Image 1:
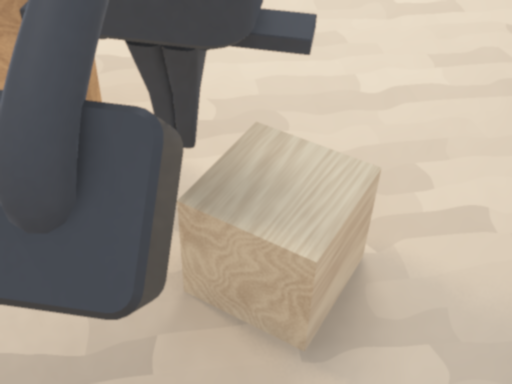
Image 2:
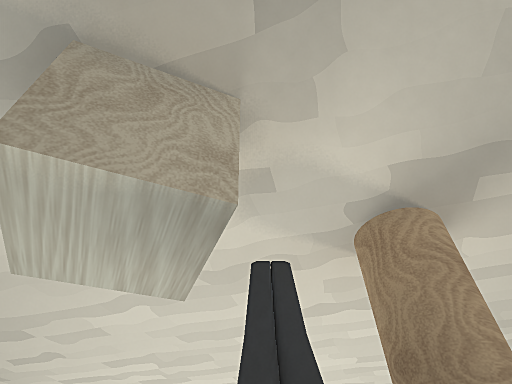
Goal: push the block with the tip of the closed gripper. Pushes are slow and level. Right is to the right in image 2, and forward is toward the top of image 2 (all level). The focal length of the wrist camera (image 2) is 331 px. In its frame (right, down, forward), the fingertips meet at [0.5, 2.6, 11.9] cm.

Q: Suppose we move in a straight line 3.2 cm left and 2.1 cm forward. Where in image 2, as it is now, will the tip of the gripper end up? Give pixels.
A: [169, 229]

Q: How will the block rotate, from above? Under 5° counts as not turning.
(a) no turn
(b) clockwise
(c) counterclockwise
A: a
